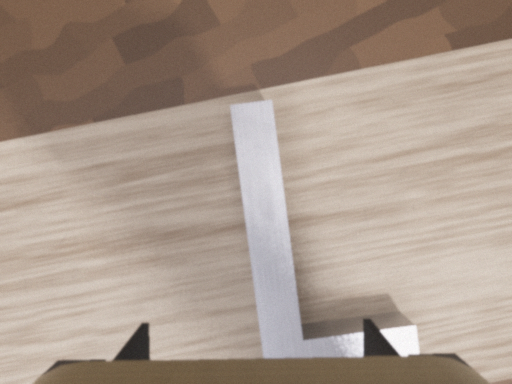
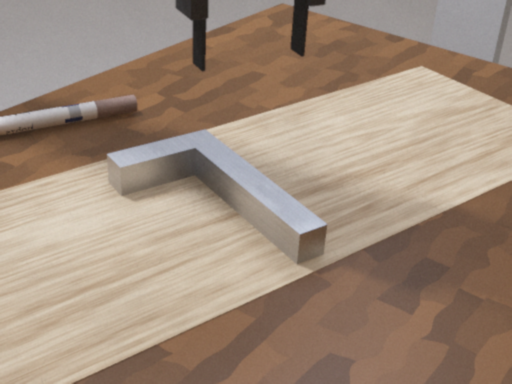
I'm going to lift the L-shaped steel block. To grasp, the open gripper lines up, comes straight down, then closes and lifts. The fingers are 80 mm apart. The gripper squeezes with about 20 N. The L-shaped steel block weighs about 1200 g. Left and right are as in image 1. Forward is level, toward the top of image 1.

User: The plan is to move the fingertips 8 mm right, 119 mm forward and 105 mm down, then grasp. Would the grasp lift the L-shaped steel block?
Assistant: No.

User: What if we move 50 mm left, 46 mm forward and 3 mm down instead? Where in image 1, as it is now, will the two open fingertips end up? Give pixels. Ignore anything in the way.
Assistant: (20, 222) and (230, 219)

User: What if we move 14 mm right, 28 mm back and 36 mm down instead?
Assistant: (200, 371) and (370, 368)

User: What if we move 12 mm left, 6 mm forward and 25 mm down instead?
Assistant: (138, 307) and (320, 304)

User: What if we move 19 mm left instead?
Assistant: (101, 344) and (313, 340)

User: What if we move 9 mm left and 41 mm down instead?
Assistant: (153, 309) and (320, 306)
